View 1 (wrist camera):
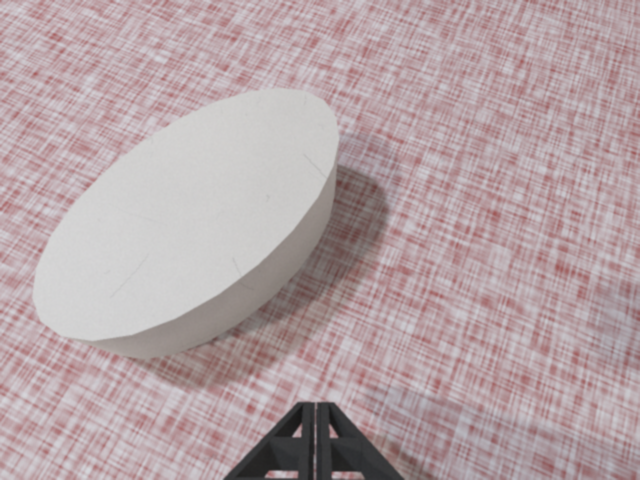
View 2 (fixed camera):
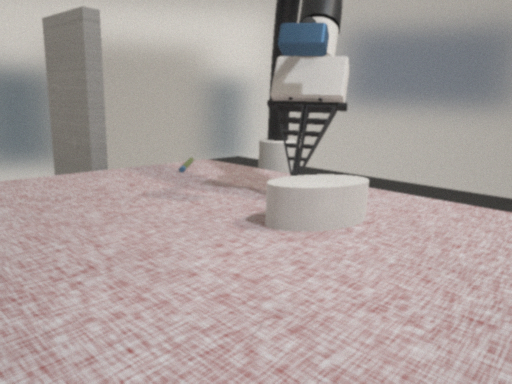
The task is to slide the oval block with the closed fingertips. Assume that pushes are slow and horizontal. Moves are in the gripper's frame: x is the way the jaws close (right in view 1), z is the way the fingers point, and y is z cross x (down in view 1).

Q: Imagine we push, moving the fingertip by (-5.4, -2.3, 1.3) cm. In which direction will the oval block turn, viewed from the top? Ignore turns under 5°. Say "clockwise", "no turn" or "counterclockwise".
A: clockwise

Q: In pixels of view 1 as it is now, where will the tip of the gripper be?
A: (132, 310)

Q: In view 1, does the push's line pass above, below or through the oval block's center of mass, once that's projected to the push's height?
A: Below it
